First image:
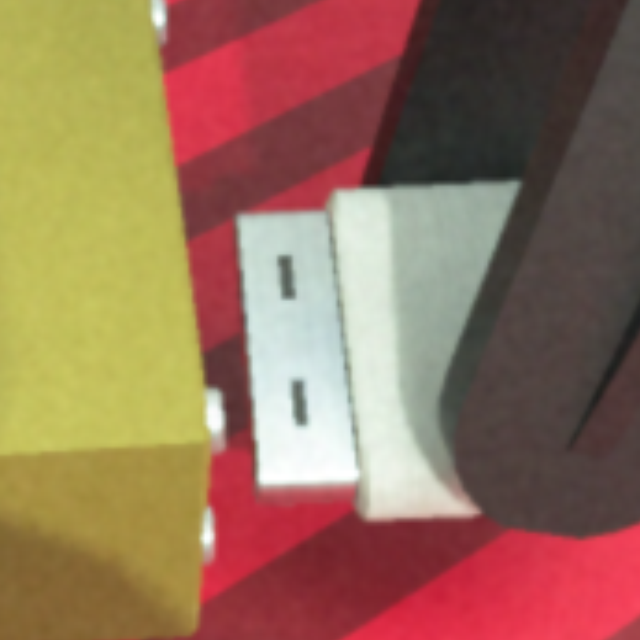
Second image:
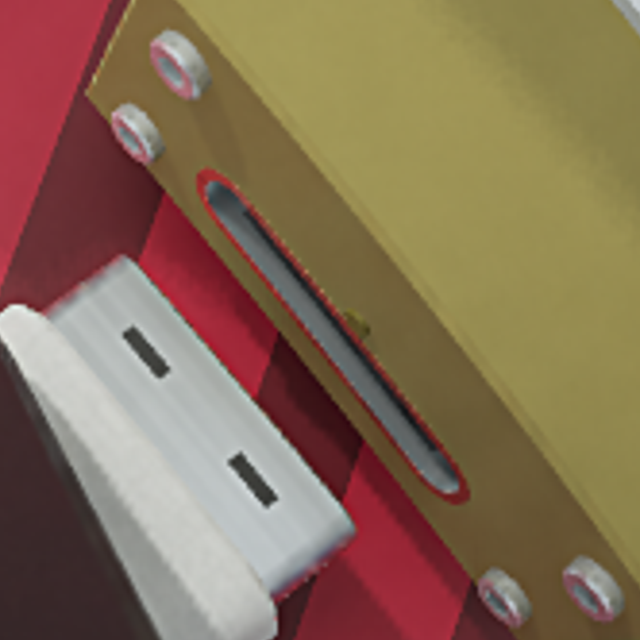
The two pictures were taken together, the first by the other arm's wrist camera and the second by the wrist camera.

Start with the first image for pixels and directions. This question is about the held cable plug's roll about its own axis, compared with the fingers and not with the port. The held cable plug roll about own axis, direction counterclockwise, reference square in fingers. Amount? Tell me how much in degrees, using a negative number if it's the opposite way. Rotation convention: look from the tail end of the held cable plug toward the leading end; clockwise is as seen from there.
30
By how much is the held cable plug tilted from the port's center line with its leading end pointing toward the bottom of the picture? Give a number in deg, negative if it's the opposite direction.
-1
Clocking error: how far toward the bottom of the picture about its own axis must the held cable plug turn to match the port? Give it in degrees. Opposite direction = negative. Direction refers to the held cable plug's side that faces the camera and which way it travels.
-12
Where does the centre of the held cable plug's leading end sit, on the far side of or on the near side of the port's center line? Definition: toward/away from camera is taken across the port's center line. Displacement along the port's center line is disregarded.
Far side
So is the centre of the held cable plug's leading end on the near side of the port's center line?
No
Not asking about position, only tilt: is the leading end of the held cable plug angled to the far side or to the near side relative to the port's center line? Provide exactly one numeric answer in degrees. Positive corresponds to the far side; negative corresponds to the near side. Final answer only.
3
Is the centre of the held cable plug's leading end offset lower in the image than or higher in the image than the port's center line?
Lower
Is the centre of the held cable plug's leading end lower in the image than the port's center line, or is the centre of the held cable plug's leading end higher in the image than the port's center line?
Lower
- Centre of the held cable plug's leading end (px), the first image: (244, 354)
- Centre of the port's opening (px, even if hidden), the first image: (169, 309)
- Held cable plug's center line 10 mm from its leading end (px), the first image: (365, 349)
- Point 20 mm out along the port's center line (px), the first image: (416, 294)
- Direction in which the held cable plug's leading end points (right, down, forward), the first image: [-1.00, 0.05, 0.01]
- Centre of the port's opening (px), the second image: (333, 337)
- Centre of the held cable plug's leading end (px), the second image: (236, 395)
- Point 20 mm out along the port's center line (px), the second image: (107, 523)
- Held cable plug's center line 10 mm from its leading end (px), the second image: (125, 480)
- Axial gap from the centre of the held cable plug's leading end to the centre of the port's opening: 6 mm
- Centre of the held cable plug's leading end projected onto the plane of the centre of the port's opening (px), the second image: (302, 341)
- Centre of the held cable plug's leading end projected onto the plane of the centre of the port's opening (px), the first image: (169, 359)
